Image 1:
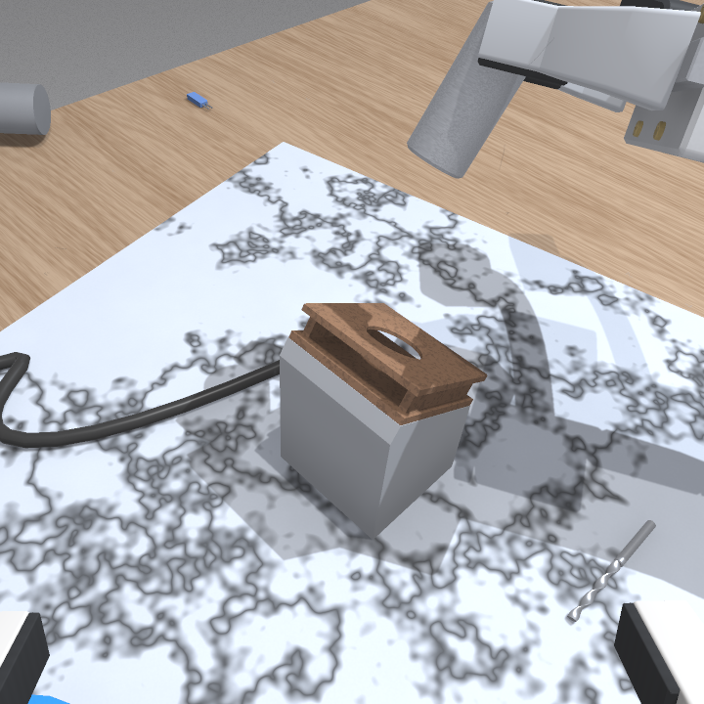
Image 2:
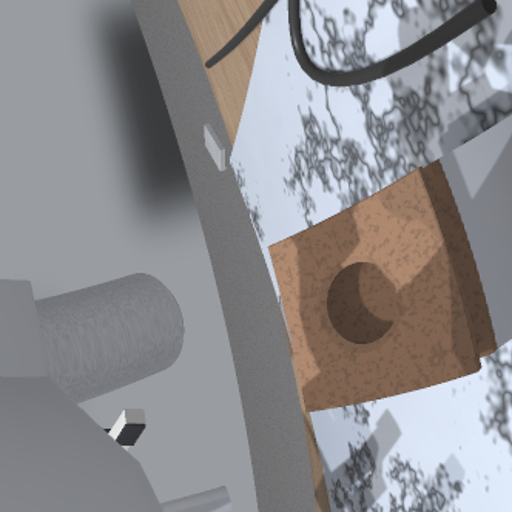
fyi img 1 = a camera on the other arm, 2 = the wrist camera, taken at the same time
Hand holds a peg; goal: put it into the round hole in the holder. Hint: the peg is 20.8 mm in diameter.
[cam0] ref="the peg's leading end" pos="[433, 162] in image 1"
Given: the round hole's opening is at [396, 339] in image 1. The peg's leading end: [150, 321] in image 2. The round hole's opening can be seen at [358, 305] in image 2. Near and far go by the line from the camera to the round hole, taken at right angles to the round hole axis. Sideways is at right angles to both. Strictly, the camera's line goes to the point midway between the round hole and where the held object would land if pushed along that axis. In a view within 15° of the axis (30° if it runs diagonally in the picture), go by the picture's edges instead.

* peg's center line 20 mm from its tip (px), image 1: [468, 104]
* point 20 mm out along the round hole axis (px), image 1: [423, 288]
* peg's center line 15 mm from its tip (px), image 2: [85, 343]
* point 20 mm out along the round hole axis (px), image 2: [311, 331]
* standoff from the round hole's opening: 57.2 mm
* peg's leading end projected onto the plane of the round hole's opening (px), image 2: [324, 261]
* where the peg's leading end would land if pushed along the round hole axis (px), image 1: [356, 317]
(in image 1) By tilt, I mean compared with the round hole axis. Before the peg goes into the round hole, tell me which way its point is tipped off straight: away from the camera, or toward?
Away
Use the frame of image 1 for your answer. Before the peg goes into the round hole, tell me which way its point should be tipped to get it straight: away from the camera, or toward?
Toward
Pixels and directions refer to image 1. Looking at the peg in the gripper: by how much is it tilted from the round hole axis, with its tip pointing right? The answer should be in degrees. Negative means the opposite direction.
-5.0
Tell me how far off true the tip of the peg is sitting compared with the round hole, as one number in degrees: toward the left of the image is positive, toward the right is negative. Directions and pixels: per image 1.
5.0°
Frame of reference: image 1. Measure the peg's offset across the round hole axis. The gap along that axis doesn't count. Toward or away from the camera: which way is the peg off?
Away from the camera
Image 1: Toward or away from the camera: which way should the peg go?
Toward the camera
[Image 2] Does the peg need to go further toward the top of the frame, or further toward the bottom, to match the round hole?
Further toward the bottom
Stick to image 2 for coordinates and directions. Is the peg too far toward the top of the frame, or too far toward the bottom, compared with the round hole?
Too far toward the top
